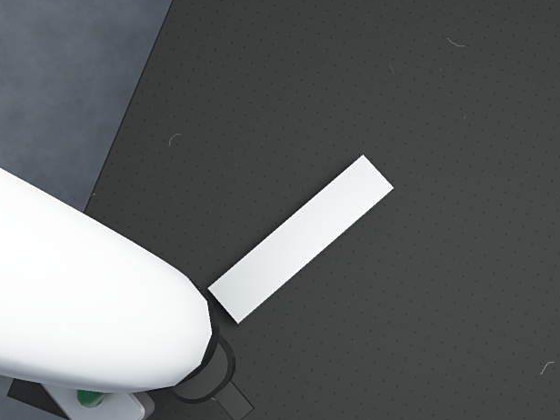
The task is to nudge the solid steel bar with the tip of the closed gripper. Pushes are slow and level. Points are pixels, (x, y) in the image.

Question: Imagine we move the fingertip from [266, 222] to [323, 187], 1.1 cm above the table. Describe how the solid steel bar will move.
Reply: It slides along with almost no turn.
